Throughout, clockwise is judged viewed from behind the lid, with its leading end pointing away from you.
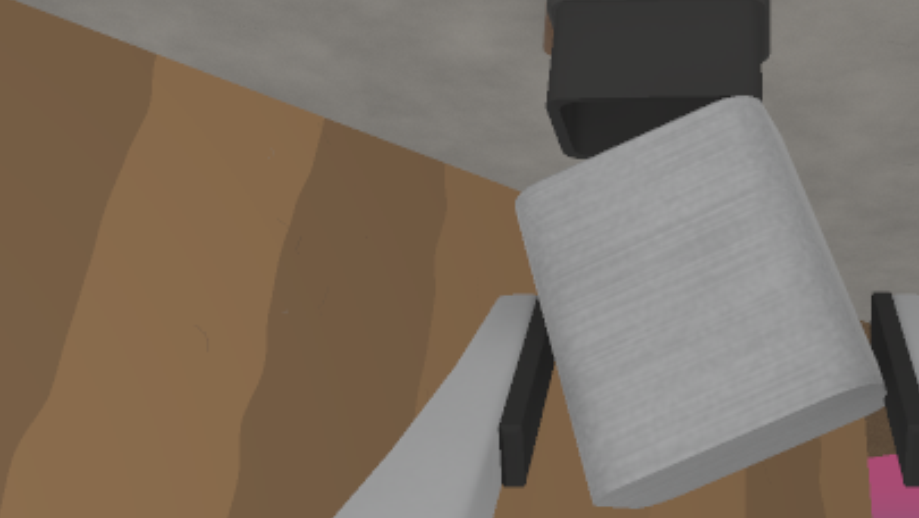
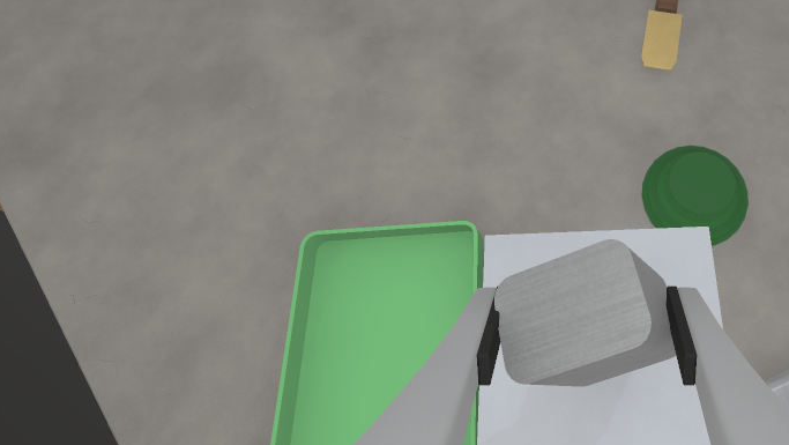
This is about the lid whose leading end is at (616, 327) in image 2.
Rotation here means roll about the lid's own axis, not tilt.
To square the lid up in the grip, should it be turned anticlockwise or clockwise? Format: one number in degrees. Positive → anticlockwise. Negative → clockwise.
-15
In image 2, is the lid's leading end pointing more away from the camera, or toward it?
Away
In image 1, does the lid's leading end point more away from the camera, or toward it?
Away
